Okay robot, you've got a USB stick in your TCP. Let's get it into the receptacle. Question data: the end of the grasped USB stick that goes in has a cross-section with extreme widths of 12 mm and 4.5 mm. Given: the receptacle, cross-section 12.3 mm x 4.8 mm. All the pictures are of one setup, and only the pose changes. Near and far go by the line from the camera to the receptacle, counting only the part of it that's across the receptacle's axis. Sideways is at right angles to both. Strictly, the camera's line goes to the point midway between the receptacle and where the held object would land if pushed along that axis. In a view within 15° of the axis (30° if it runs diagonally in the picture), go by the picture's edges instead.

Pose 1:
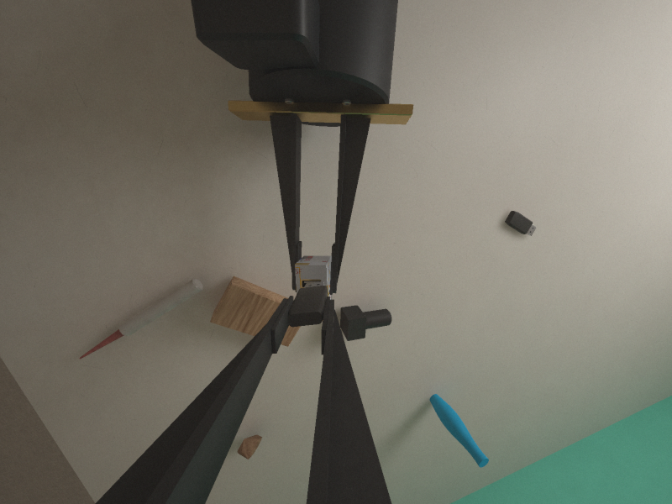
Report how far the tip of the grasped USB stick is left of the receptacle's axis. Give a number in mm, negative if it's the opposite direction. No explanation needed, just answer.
-3
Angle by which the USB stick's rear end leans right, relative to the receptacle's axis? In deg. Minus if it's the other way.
3
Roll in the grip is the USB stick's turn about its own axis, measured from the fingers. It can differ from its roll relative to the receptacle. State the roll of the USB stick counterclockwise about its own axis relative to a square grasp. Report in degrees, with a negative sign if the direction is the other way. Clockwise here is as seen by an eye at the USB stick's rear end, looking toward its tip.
8
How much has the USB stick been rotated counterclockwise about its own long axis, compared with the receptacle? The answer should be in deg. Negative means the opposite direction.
6
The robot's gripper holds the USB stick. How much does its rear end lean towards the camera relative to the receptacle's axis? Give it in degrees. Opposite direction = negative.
2

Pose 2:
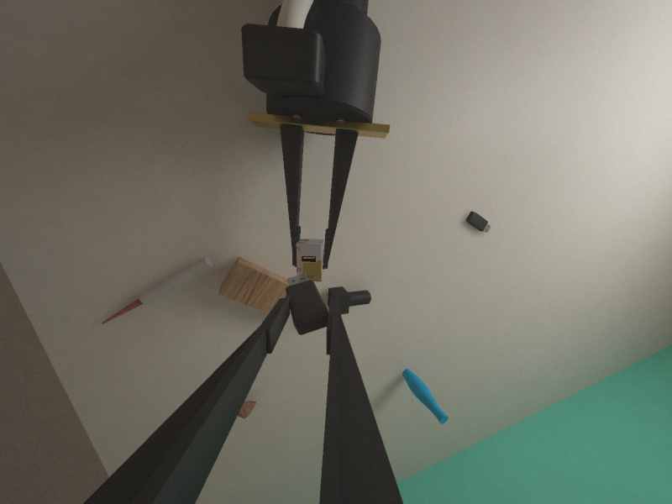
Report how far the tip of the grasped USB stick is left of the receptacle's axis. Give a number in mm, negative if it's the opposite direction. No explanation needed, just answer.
1
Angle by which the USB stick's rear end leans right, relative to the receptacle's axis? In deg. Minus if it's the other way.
19
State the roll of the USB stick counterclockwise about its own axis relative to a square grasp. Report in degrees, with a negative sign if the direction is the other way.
9
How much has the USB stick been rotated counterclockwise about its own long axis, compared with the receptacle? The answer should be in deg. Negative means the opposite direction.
11
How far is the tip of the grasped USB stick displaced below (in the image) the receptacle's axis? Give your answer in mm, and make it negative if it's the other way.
2
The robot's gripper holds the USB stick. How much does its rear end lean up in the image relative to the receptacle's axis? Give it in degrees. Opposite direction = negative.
-11

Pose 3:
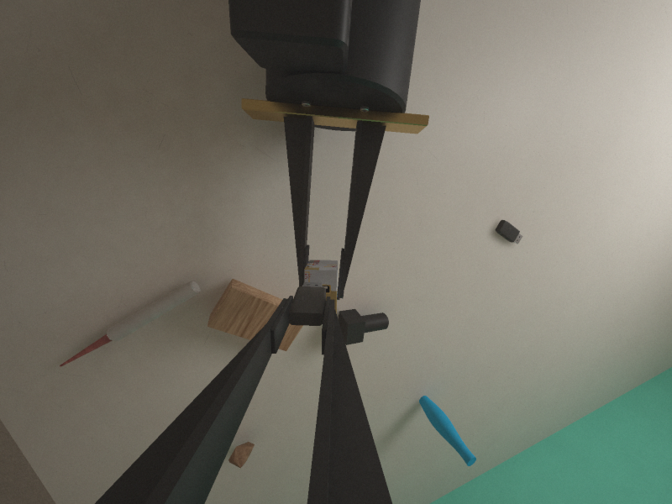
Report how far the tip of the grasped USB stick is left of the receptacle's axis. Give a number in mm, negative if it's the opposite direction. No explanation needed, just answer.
5
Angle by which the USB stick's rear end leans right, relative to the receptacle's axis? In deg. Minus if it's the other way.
3
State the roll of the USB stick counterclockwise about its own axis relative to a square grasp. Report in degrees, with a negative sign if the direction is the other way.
-2
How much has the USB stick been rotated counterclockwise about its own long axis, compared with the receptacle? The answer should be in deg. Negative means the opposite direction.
-2
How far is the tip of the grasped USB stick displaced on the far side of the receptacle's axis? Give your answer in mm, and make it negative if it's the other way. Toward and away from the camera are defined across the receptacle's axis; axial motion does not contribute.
-1
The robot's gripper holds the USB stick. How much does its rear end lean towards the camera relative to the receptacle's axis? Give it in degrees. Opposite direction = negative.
1

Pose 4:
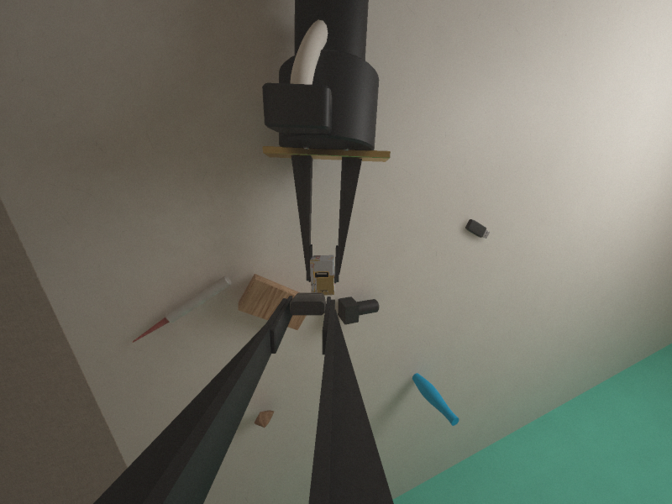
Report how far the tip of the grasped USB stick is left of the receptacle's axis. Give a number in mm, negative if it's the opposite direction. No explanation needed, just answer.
3
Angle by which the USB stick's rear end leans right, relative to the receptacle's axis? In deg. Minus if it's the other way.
1
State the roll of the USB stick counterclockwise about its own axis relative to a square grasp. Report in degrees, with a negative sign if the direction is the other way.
1
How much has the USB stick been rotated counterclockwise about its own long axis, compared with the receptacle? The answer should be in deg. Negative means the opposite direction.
-3
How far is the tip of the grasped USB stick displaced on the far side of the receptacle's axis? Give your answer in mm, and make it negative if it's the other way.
-1
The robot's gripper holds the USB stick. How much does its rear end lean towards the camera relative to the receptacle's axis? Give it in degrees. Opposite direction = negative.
14

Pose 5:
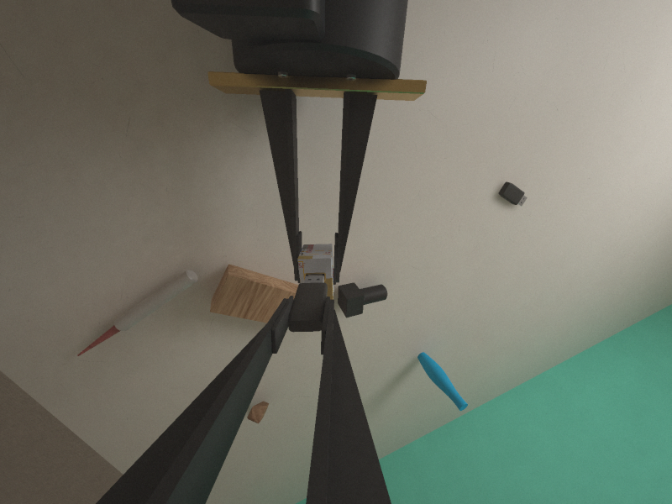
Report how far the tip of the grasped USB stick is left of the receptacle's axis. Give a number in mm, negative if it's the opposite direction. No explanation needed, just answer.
0
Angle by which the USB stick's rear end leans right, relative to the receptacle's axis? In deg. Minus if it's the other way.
0
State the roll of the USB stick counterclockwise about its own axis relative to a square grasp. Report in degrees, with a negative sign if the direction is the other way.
3
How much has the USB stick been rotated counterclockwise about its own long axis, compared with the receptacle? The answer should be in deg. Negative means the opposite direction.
0
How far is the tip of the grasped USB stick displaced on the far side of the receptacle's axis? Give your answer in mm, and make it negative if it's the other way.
0
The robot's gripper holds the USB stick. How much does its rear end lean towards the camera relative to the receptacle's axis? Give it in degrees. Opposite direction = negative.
0

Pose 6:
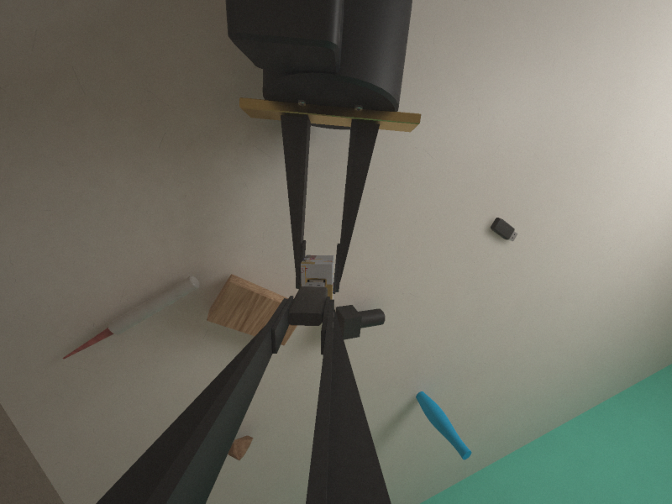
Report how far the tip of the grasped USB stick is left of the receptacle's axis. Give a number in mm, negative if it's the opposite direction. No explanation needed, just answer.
0
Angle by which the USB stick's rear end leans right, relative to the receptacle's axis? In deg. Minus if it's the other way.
0
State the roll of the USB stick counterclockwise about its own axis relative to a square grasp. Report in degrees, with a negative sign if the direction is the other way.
0
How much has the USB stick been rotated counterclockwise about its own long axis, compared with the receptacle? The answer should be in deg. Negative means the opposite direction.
0
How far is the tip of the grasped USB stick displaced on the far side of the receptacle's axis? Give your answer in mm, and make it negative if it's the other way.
0
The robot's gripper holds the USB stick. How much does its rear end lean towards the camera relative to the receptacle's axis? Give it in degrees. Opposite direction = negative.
0

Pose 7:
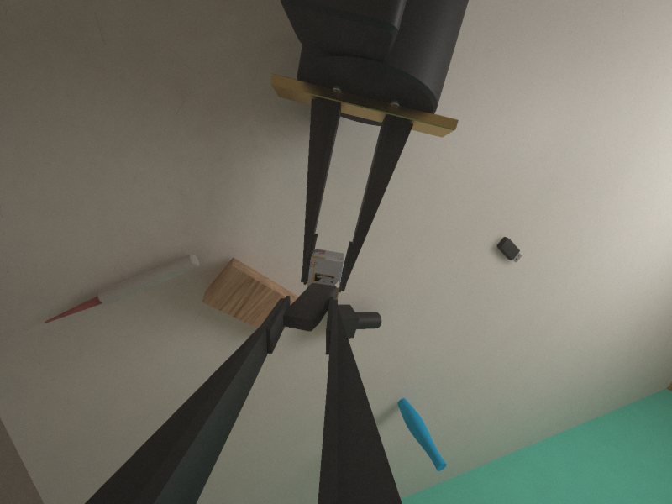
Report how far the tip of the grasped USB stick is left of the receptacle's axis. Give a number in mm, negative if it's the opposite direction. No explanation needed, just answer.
-5
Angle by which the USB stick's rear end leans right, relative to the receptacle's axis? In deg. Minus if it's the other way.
-15
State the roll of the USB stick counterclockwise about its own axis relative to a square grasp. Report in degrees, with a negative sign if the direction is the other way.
1
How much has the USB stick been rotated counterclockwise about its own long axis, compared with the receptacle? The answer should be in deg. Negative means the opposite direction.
8
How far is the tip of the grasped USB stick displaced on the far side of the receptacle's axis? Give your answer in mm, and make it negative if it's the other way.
0
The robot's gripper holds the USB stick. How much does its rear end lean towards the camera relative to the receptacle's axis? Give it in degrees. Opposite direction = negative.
-9

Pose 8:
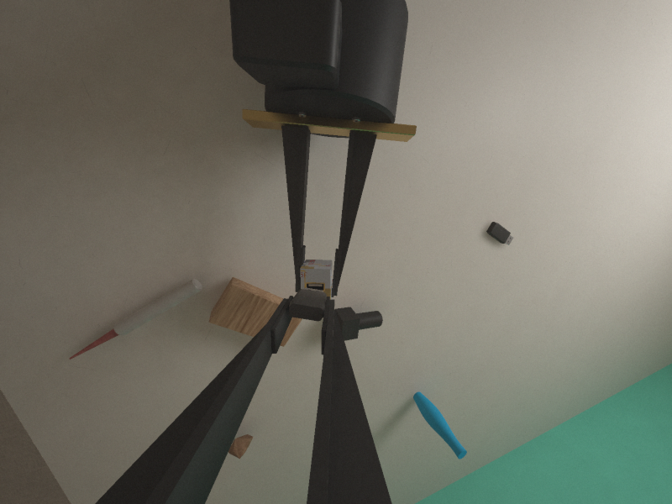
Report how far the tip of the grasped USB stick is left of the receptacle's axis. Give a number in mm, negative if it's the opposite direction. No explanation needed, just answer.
0
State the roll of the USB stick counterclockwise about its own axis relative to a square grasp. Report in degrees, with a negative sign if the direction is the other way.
-9
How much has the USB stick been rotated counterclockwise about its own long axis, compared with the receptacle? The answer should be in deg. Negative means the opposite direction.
-9
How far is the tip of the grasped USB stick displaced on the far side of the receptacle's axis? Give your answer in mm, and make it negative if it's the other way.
0
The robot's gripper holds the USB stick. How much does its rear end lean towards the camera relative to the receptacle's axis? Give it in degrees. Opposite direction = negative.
10
